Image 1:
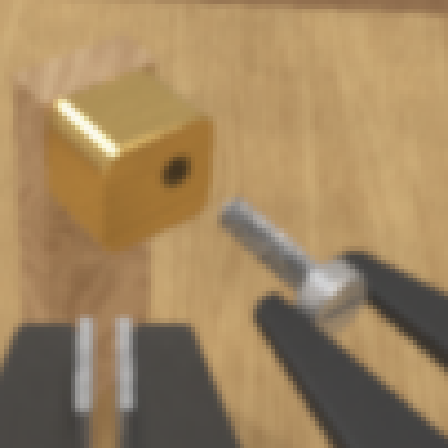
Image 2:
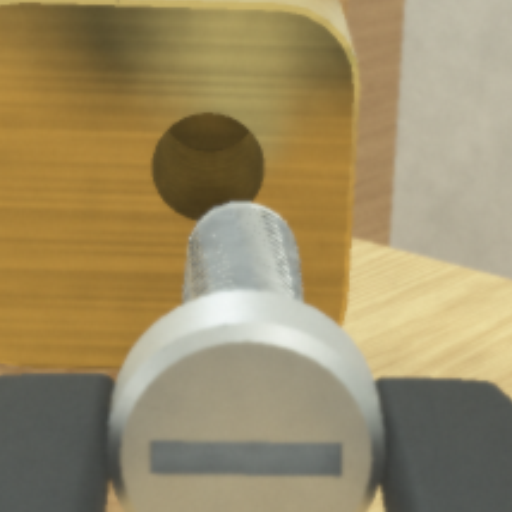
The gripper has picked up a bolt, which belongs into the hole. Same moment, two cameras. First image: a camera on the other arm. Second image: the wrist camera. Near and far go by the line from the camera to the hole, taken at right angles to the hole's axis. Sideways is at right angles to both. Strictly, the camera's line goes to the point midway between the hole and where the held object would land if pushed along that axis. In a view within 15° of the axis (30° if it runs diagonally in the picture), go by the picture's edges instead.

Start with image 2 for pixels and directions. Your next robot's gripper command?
Move the bolt 2.4 mm left and 1.5 mm to the near side. Then slide it straight in.
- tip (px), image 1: (231,212)
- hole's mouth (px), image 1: (176,171)
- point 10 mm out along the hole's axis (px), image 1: (203,194)
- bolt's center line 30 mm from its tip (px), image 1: (323,292)
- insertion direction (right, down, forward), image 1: [-0.56, -0.44, 0.70]
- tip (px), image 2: (242,253)
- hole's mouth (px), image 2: (208,167)
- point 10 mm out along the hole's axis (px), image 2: (207,205)
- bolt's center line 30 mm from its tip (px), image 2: (245,420)
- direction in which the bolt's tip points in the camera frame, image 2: [-0.01, -0.36, 0.93]
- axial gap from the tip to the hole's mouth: 16.8 mm
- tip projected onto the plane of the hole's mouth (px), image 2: (239,186)
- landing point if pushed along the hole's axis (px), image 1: (184,172)
